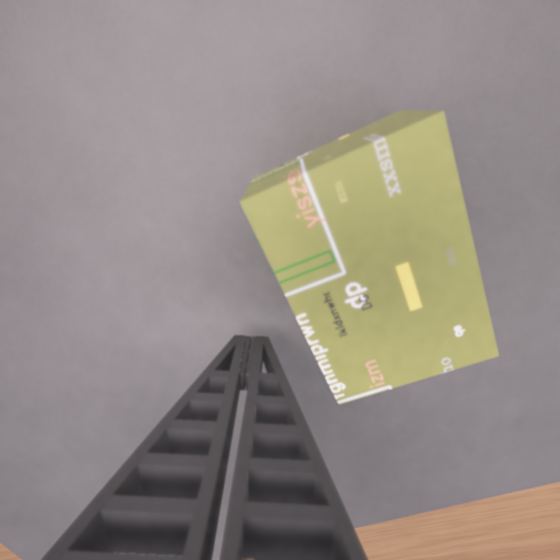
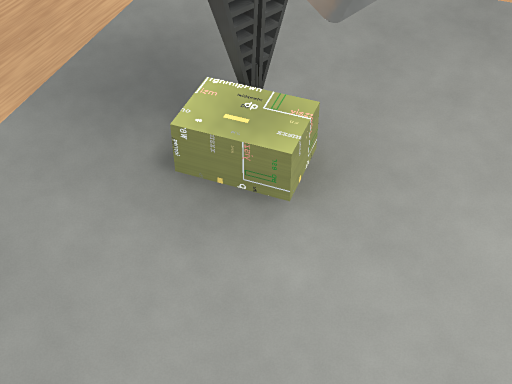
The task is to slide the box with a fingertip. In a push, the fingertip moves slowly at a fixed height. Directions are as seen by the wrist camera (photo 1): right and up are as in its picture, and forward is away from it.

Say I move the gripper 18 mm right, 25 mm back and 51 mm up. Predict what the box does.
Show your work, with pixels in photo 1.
The push goes from (251, 343) to (308, 184).
In photo 1, it goes mostly up.
The center of mass is at (368, 261). Projected to the push's height, it's at (366, 257).
The push's line passes left of the center of mass.
Pushing up, left of the center of mass, turns it clockwise.
Answer: It slides, and turns clockwise by about 30° (seen from above).
